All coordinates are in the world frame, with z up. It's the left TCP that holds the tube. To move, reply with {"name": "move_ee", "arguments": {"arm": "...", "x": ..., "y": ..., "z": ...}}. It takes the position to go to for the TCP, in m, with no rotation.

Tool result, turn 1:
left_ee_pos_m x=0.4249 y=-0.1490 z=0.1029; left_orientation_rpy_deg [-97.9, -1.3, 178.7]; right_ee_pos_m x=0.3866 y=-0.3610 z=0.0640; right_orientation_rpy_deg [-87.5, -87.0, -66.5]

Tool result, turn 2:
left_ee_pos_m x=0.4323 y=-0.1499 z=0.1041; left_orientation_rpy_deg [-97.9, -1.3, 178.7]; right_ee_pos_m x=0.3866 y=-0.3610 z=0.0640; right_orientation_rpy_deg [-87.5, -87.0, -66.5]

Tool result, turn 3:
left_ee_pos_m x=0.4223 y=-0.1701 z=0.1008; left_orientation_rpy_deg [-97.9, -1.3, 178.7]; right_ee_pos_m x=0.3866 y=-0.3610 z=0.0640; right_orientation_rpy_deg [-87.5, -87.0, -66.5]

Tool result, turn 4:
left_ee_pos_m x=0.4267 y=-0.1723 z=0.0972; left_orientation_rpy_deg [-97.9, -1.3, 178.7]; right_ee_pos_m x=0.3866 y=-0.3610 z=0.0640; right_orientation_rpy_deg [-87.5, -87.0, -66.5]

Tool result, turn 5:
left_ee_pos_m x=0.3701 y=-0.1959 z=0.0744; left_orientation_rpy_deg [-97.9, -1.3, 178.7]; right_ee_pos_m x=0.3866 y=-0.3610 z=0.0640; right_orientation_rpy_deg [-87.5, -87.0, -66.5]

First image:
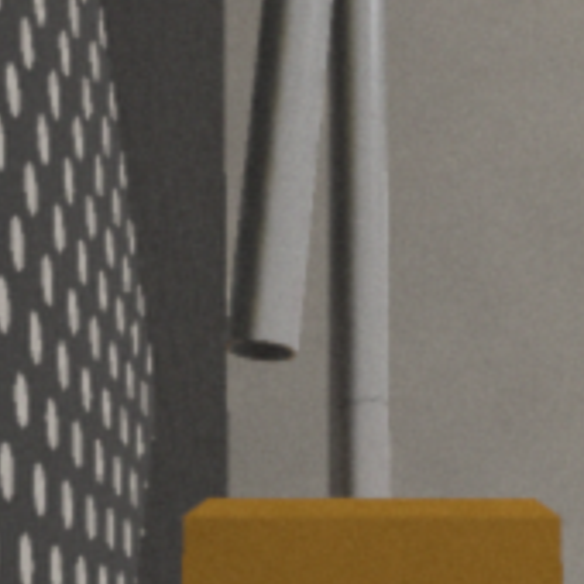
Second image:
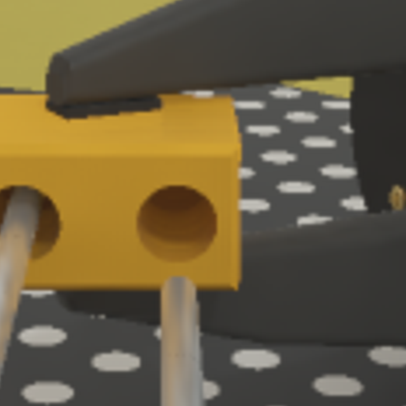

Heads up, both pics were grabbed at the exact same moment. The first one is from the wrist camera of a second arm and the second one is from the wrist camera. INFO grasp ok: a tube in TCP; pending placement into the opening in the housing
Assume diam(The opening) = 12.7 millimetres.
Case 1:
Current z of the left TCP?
0.0744
